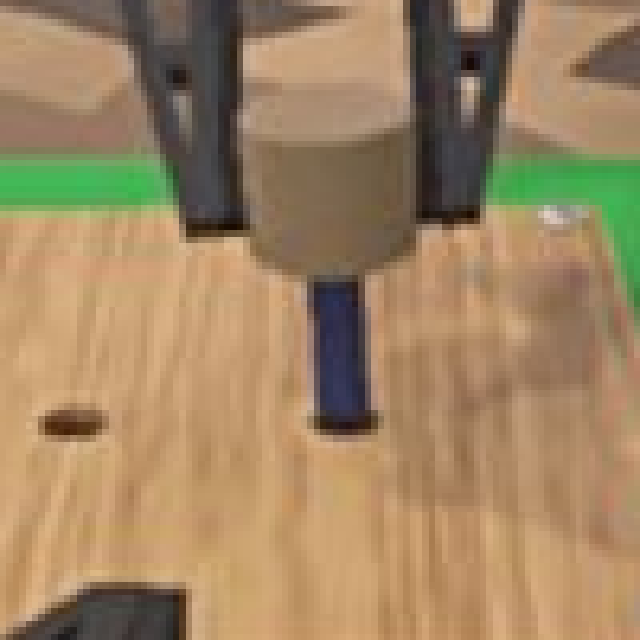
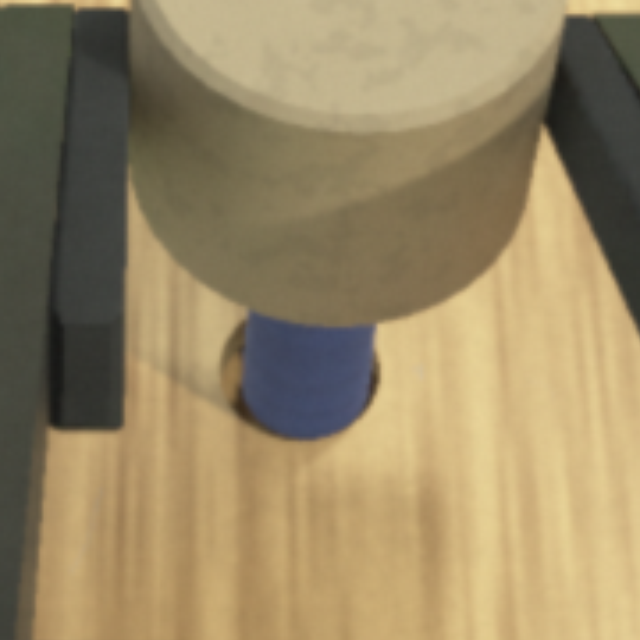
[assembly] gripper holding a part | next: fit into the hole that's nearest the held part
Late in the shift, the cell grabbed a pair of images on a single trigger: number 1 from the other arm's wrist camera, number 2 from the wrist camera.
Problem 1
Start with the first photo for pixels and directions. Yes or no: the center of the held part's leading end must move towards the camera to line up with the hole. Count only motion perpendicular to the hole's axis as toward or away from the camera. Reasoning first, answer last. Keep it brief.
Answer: The first photo: lower end at (343, 413), hole at (345, 420)
The second photo: lower end at (304, 390), hole at (299, 369)
Let g be the gap along the axis, d the offset away from the first photo's camera, and s the offset to the right in the first photo
s ≈ -0.2 mm
In the first photo it looks 0.8 mm out along the axis: 0.89 g + 0.46 d = 0.8
In the second photo it looks -1.0 mm out along the axis: 0.51 g - 0.86 d - 0.03 s = -1.0
Solving: g = 0.2 mm, d = 1.3 mm
Final answer: Yes

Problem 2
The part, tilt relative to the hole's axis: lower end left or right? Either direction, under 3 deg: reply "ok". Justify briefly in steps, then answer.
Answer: Lower end at (343, 413)
30 mm back along its center line: (328, 151)
If it were straight, that would be at (341, 150)
The difference has a component of 13.1 px left
At about 9.85 px/mm, that's 13.1 / 9.85 = 1.3 mm
Its rear end leans asin(1.3 / 30) = 2° that way, so its lower end points right
Final answer: ok

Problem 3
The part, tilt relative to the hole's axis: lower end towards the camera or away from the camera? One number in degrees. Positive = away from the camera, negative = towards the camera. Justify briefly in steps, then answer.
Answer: Lower end at (343, 413)
30 mm back along its center line: (328, 151)
If it were straight, that would be at (341, 150)
The difference has a component of 0.8 px towards the camera
At about 3.39 px/mm, that's 0.8 / 3.39 = 0.2 mm
Its rear end leans asin(0.2 / 30) = 0° that way
Final answer: 0
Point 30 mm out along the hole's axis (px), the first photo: (343, 157)
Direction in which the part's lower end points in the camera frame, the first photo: [0.04, 0.86, 0.51]
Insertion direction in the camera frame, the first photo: [0.00, 0.86, 0.51]
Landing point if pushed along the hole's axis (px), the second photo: (304, 393)
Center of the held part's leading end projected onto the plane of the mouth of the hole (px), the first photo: (343, 415)
